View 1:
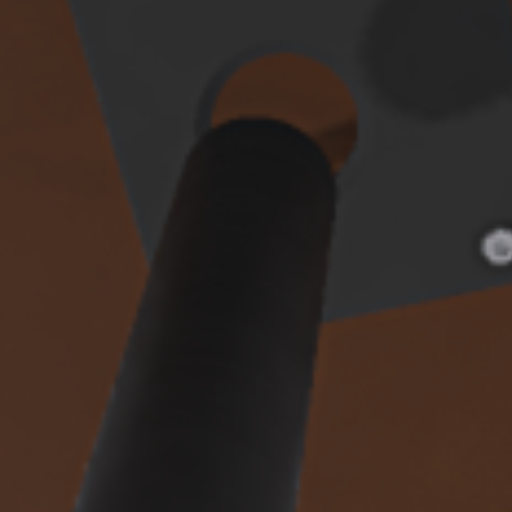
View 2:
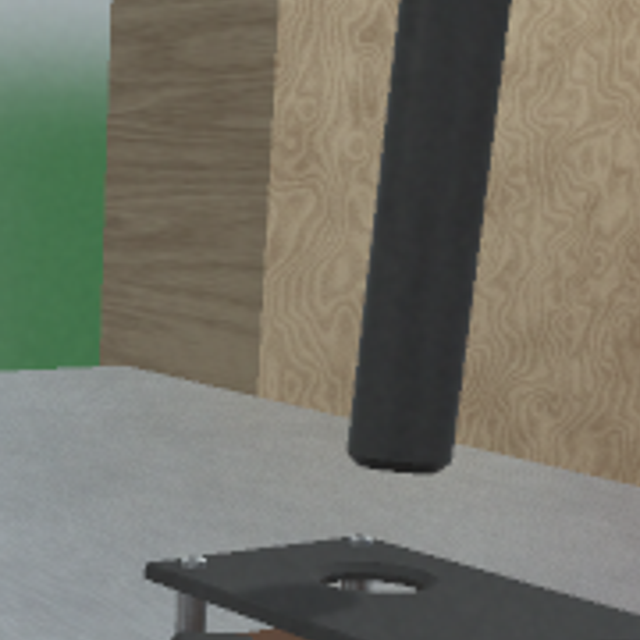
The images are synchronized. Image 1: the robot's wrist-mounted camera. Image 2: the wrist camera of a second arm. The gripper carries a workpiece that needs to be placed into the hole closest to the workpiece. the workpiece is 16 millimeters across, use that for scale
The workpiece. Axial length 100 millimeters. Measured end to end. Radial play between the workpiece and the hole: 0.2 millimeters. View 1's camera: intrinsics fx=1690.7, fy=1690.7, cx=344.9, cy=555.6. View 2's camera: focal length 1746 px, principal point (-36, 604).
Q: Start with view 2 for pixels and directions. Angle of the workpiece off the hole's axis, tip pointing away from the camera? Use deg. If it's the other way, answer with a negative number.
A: -4
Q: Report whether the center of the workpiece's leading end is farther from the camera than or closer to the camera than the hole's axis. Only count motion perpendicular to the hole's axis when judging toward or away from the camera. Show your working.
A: View 2: tip at (397, 468), hole at (373, 576)
View 1: tip at (260, 184), hole at (285, 130)
Let g be the gap along the axis, d the offset away from view 2's camera, and s the offset to the right in view 2
s ≈ 2.4 mm
In view 2 it looks 16.9 mm out along the axis: 0.97 g + 0.23 d = 16.9
In view 1 it looks 5.4 mm out along the axis: 0.33 g + 0.82 d - 0.47 s = 5.4
Solving: g = 17.2 mm, d = 1.0 mm
Answer: farther
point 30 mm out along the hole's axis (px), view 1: (284, 238)
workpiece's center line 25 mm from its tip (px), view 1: (234, 298)
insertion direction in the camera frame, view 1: [-0.03, -0.55, 0.83]
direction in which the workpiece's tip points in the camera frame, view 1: [0.05, -0.59, 0.81]
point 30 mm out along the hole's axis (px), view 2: (387, 385)
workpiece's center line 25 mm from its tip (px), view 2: (417, 304)
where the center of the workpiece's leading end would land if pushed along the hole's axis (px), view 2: (389, 576)
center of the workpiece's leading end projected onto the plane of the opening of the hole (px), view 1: (262, 127)
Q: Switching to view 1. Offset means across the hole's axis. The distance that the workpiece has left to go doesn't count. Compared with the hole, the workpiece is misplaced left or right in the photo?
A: Left
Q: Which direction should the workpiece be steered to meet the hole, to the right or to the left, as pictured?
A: It should be steered to the right.
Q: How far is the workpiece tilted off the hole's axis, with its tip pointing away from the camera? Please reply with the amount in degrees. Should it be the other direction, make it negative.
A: -3
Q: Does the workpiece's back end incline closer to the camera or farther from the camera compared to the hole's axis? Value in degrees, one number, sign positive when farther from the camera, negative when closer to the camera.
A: 3
